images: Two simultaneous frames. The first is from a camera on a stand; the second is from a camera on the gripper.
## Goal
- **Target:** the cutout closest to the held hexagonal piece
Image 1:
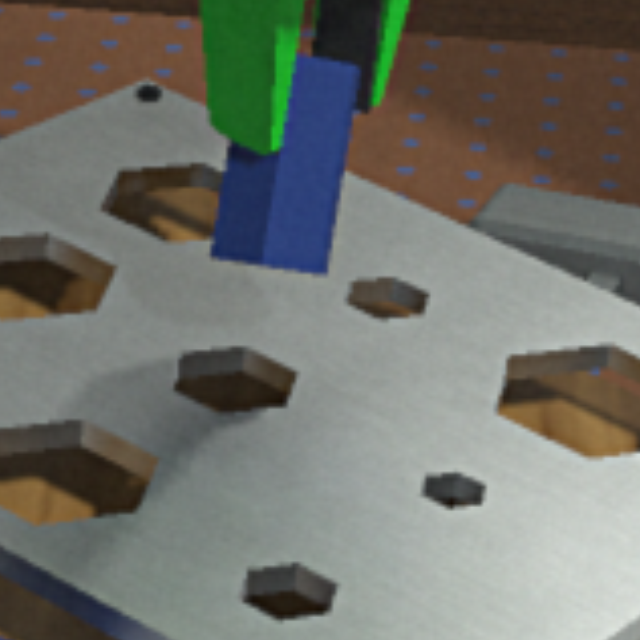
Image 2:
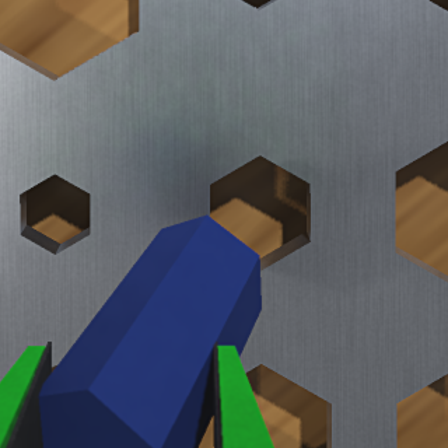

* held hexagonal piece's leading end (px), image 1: (268, 266)
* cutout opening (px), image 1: (232, 379)
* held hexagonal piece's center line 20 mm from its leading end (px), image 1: (287, 154)
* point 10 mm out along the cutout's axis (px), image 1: (238, 329)
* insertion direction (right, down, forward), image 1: [-0.16, 0.90, 0.40]
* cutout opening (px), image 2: (260, 213)
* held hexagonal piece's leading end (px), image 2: (210, 267)
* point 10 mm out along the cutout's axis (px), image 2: (265, 233)
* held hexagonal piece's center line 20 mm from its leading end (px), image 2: (158, 354)
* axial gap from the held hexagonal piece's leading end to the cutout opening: 17 mm
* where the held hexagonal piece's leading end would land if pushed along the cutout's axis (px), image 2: (208, 228)
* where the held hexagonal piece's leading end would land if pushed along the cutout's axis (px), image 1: (259, 351)

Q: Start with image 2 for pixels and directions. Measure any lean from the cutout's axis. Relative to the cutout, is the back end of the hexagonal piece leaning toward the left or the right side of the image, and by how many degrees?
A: Toward the left side, 27 degrees

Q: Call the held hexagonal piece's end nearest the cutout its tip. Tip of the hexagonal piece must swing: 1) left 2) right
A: 1

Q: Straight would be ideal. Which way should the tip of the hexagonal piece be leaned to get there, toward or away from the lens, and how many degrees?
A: Away from the lens, 13°

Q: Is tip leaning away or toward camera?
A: toward

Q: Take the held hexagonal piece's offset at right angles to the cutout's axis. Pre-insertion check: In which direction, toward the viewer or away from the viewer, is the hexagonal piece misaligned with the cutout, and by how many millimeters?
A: Away from the viewer, 2 mm

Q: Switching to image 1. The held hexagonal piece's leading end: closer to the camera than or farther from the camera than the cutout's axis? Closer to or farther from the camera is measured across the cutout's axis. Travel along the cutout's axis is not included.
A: farther
